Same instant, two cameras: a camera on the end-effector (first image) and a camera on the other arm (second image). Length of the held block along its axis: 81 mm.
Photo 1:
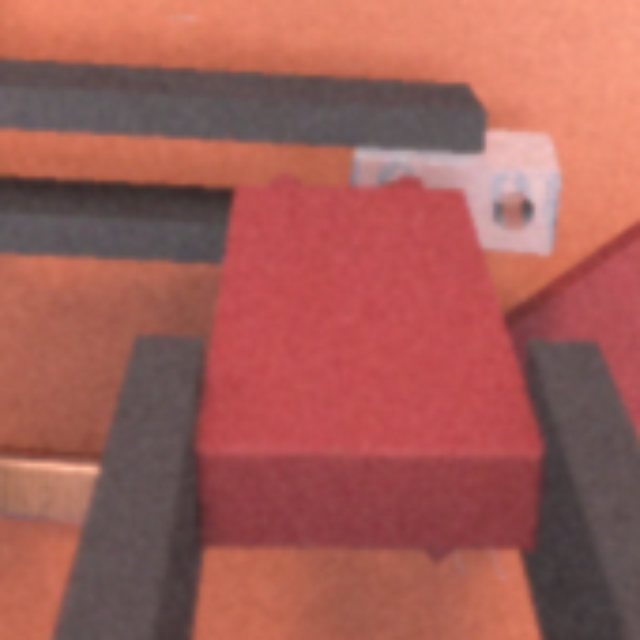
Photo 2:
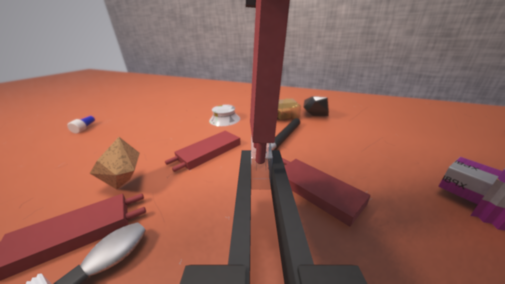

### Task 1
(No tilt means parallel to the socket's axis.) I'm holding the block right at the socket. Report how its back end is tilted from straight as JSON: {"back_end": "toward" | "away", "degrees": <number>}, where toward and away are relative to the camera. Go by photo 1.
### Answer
{"back_end": "away", "degrees": 3}
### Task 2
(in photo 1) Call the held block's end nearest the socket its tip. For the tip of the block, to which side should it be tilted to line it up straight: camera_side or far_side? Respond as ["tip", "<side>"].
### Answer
["tip", "far_side"]
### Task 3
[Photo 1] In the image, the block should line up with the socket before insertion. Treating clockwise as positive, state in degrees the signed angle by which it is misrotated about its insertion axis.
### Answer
-3°
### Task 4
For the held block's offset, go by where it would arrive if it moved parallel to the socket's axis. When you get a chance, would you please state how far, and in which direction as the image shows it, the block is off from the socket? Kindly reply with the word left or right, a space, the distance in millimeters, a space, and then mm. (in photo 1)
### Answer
left 14.6 mm
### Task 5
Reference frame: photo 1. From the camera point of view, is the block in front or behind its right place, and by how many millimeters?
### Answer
In front, 0.9 mm
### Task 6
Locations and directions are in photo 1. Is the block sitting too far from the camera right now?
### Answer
No
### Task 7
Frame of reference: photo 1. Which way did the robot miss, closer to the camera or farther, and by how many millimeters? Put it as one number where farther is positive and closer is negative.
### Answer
-0.9 mm
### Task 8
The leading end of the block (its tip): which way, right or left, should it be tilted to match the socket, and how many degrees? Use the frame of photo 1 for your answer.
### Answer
Right, 6°
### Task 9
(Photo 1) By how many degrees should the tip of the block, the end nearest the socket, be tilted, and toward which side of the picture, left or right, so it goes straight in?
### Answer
6° to the right
